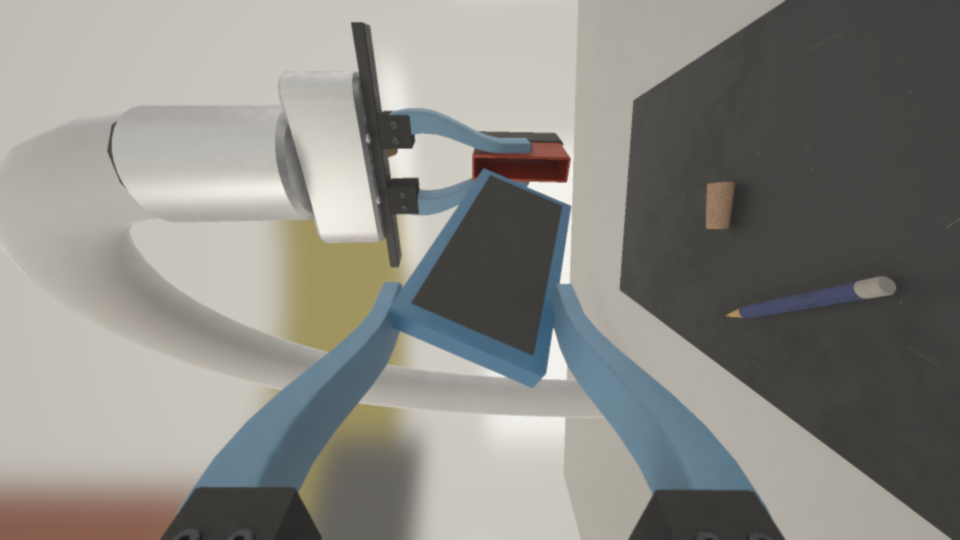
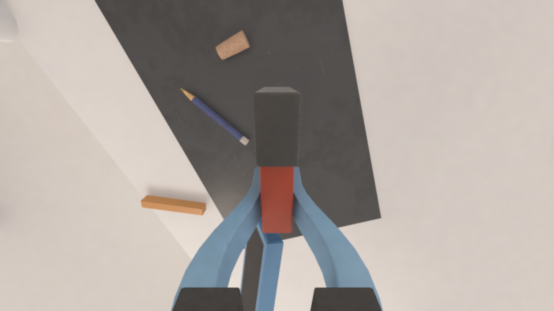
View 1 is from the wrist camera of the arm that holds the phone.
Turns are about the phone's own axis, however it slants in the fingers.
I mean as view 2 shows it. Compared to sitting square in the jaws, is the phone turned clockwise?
No
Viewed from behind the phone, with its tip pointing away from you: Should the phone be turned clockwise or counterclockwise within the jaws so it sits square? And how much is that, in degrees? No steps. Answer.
Counterclockwise, 16 degrees
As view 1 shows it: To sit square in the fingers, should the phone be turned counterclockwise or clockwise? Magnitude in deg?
Counterclockwise, 16 degrees
